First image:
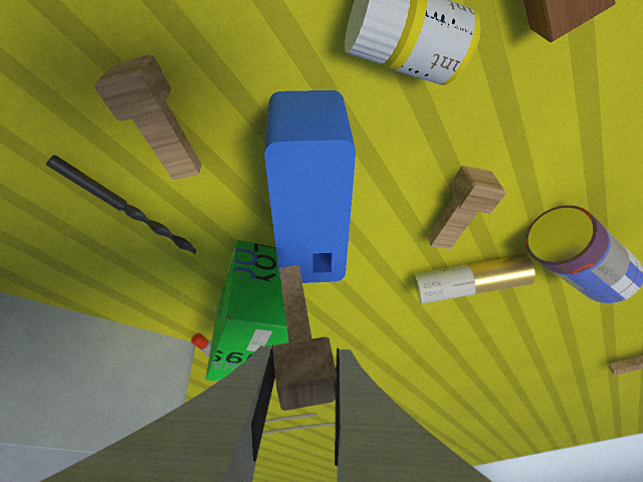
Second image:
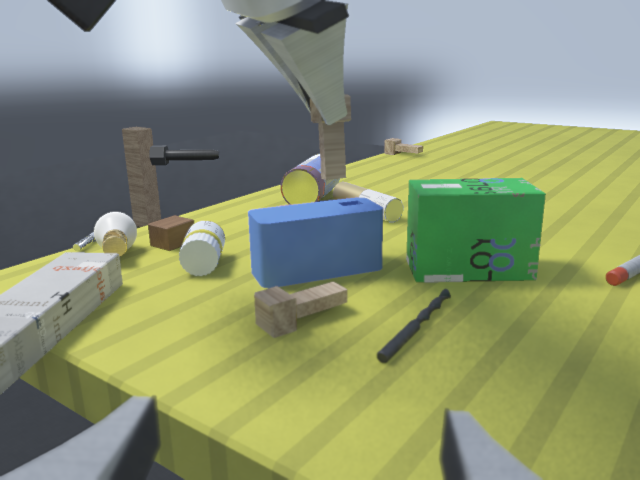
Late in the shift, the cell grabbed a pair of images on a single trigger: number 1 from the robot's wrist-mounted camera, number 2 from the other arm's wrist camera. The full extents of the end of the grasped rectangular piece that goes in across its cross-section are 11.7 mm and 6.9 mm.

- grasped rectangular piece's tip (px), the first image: [290, 276]
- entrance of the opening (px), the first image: [322, 263]
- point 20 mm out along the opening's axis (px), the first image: [325, 301]
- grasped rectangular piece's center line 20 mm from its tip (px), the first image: [297, 324]
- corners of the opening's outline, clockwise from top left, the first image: [312, 253], [332, 252], [331, 272], [313, 272]
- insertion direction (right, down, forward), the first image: [-0.06, -0.72, 0.69]
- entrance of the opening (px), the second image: [350, 203]
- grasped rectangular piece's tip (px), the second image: [333, 178]
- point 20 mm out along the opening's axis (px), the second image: [350, 169]
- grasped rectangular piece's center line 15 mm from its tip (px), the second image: [332, 150]
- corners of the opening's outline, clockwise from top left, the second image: [337, 202], [358, 200], [363, 203], [343, 206]
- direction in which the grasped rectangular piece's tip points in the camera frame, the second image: [0.05, 0.98, 0.21]
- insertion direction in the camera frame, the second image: [0.01, 0.95, 0.31]
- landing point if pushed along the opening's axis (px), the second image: [334, 212]
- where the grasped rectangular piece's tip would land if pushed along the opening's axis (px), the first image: [290, 239]
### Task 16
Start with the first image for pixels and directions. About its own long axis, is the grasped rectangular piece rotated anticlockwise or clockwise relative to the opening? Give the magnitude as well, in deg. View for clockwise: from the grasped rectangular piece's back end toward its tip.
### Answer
0 degrees
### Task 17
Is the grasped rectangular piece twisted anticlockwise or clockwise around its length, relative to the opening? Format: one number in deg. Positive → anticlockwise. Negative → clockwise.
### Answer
0
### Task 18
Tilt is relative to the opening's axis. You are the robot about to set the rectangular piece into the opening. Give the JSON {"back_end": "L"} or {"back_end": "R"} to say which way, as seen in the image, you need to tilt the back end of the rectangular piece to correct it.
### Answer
{"back_end": "L"}
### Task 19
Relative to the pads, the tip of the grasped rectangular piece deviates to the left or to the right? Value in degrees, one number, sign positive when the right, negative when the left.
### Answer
-13
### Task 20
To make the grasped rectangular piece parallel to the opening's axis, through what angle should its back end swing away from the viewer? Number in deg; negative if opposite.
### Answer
0
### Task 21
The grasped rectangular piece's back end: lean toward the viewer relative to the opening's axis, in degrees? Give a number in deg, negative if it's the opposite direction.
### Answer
0
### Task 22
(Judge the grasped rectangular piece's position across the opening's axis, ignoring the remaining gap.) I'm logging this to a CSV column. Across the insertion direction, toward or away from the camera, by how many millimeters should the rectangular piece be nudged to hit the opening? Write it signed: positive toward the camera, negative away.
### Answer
-16
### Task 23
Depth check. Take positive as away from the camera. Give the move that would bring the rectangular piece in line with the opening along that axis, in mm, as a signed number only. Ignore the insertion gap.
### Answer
+16
